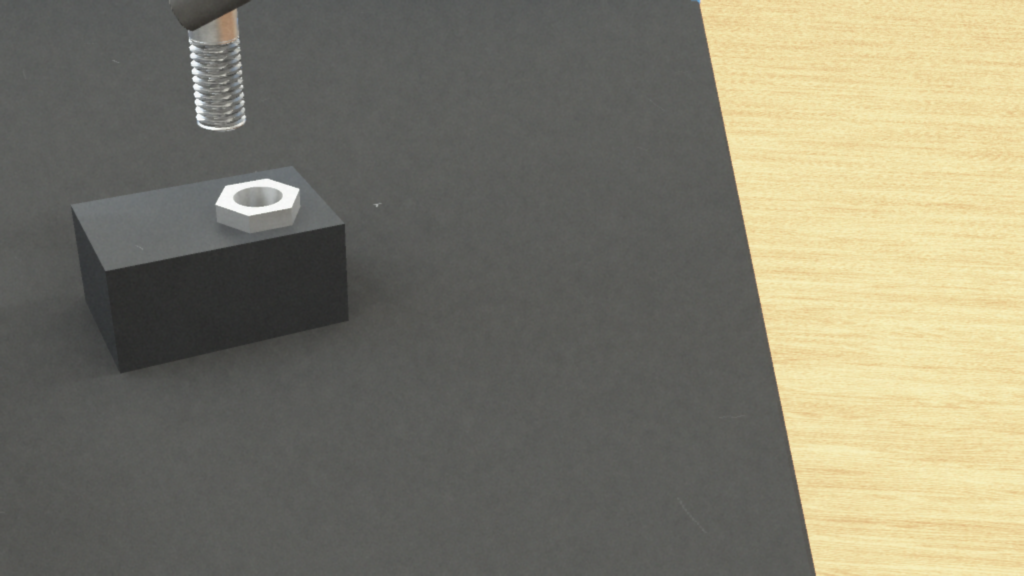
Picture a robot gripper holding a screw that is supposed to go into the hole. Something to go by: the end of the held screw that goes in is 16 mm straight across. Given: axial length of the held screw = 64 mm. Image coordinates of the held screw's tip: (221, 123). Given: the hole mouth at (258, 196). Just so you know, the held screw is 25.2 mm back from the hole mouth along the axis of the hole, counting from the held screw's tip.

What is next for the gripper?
Move the screw 10 mm right and 4 mm toward the camera. Then slide it straight in.
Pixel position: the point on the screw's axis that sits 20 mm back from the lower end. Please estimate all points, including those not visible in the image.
(216, 64)
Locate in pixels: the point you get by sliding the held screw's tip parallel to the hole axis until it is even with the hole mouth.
(227, 193)
